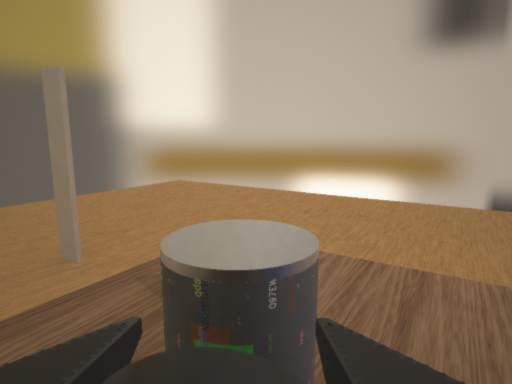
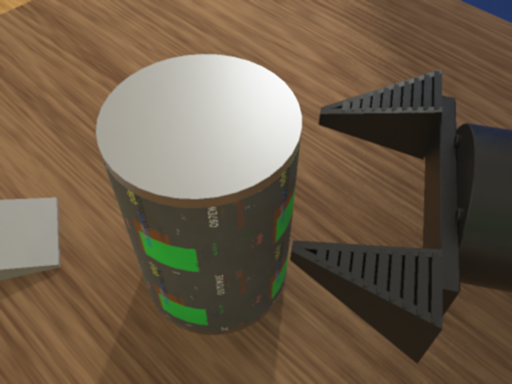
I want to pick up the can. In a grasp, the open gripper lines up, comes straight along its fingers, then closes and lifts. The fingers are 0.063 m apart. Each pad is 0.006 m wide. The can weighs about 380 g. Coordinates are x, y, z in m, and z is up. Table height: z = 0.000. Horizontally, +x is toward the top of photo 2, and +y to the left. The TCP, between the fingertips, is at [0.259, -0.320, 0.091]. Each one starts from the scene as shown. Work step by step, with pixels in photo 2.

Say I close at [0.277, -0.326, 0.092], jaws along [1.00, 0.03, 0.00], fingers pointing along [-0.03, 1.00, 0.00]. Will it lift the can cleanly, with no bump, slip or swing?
Open fingertips: [311, 87] and [327, 203]
Their height above the table: 0.092 m
Way in: clear.
Between the pads: nothing. They close 0.009 m short of it.
Answer: No.

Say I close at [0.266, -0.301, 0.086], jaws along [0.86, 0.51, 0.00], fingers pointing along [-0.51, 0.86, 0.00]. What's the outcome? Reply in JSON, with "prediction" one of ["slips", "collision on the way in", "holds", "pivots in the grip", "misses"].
Open fingertips: [217, 120] and [299, 225]
Their height above the table: 0.086 m
Way in: a finger hits the can at [251, 112].
Answer: {"prediction": "collision on the way in"}
